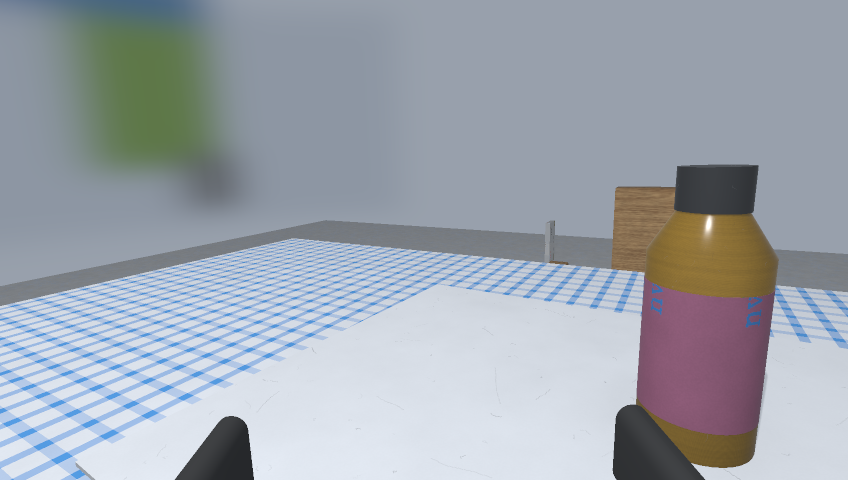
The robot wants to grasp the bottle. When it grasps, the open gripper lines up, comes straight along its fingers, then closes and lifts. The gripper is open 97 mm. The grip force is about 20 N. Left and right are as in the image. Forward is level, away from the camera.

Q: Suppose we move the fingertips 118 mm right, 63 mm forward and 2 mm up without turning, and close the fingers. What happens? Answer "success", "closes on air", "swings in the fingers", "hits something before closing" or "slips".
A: slips

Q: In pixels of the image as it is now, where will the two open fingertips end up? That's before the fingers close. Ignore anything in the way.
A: (600, 339) and (840, 332)

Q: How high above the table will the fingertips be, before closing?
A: 54 mm
